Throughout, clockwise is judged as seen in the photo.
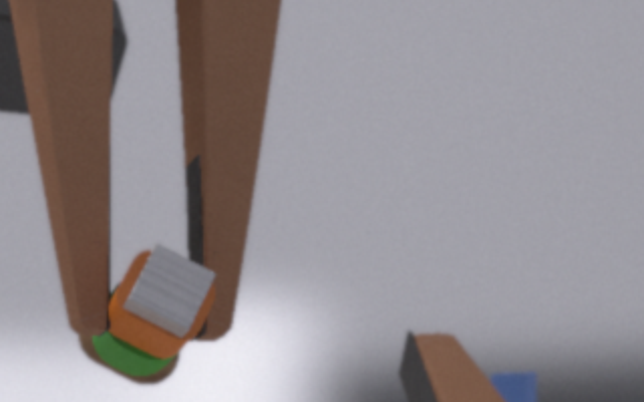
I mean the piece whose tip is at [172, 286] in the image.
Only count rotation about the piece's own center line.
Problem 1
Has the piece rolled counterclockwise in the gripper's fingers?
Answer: no
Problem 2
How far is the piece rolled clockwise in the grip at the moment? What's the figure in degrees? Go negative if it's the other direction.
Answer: 27
